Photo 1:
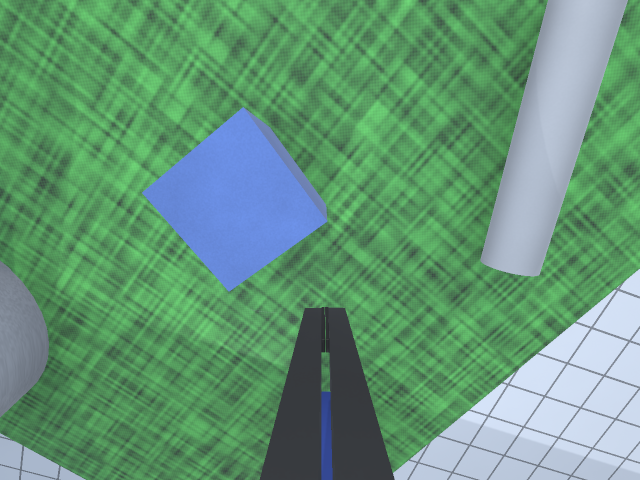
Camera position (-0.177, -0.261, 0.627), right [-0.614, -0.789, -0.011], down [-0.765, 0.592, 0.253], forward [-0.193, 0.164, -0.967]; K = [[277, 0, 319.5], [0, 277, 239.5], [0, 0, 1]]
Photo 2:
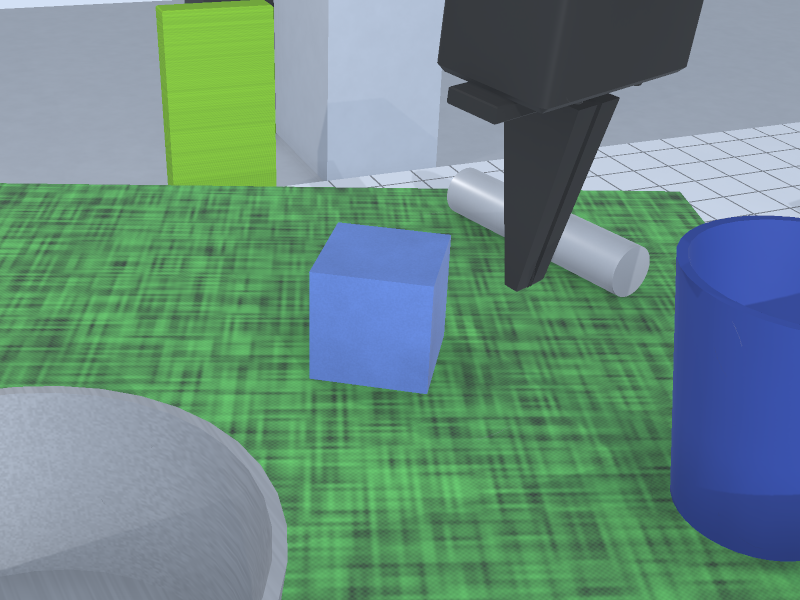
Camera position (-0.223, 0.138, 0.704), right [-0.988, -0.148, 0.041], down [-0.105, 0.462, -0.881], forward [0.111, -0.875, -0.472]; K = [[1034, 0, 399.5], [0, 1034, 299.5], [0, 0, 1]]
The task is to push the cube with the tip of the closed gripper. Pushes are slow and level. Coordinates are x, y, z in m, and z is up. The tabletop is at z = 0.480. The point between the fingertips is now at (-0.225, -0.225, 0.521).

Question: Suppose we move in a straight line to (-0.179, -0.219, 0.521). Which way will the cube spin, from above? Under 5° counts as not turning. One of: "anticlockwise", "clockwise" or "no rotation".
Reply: clockwise

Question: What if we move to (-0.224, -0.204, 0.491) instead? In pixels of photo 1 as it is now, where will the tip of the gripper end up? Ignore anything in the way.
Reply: (292, 303)
